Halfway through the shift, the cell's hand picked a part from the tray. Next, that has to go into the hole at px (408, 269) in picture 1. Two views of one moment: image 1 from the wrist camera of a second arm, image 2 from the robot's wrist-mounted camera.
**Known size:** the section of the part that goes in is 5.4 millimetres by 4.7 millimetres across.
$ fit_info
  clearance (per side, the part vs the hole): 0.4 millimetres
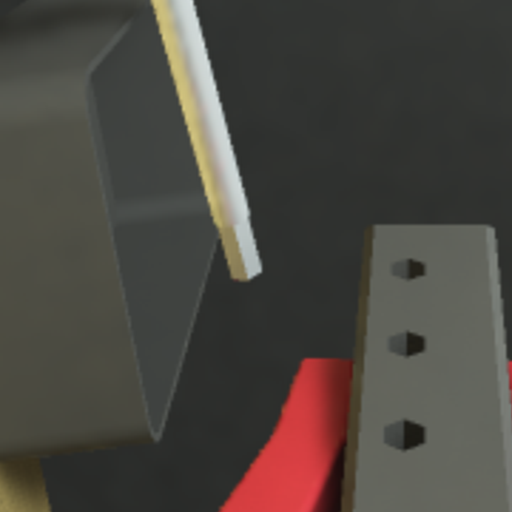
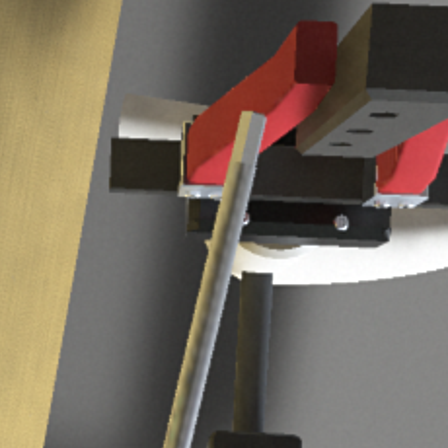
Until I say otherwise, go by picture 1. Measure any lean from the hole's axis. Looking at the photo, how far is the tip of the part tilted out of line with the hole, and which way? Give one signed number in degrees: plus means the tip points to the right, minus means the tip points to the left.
10°
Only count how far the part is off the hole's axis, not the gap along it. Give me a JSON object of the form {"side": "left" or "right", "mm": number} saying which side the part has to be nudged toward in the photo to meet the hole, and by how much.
{"side": "right", "mm": 25}
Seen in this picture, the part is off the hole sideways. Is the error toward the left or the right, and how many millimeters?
Toward the left, 25 mm
